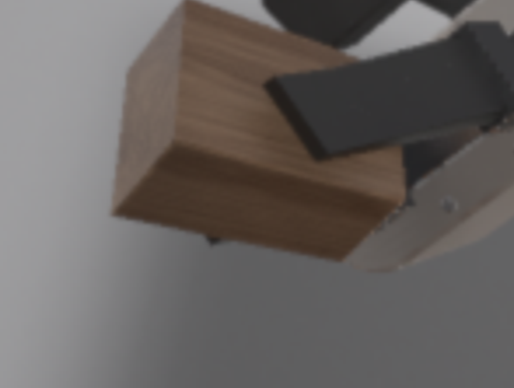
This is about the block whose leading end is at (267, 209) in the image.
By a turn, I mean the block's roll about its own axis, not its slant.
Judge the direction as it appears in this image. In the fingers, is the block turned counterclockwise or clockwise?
Counterclockwise
